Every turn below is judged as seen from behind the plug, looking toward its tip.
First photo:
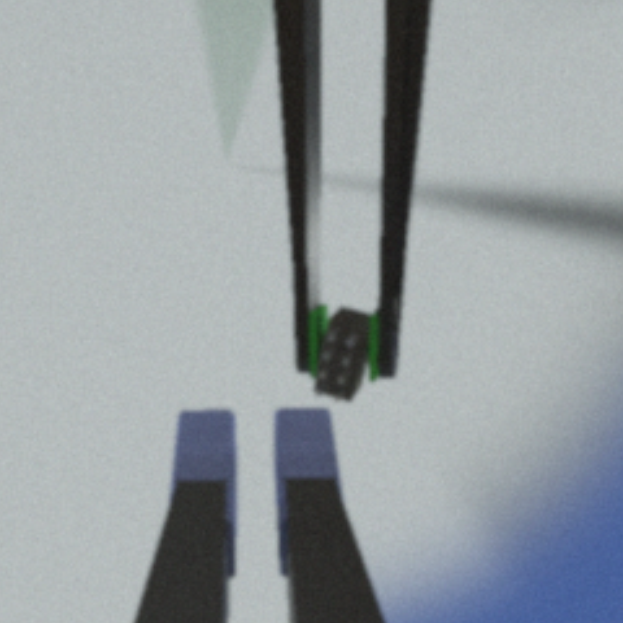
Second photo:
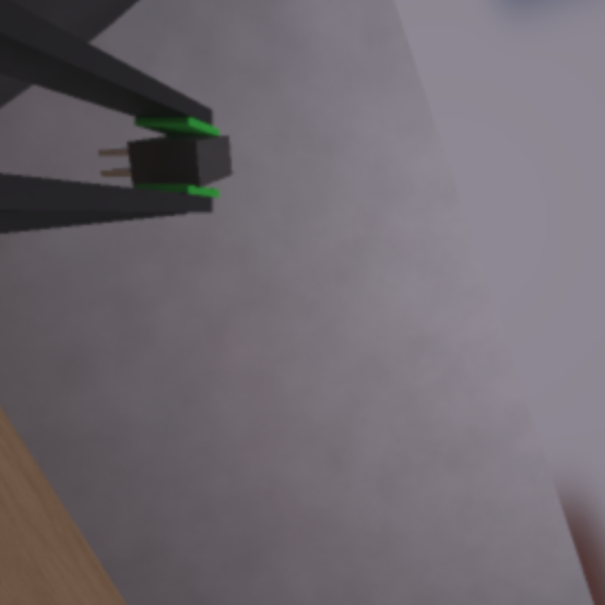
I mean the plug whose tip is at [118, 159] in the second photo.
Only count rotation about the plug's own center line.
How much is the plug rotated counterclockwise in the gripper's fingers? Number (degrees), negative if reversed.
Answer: 13

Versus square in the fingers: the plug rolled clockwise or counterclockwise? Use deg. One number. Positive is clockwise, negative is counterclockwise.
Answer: -13
